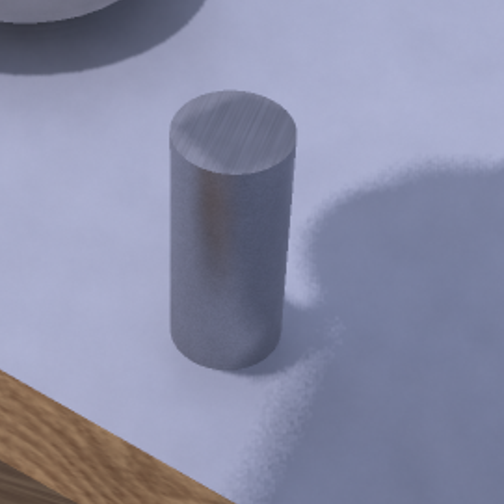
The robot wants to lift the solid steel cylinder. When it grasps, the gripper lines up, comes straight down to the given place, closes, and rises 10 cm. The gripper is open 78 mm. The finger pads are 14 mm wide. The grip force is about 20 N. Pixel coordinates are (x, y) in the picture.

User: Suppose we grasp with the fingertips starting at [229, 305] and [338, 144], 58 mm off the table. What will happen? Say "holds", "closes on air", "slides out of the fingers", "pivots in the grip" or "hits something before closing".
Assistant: slides out of the fingers
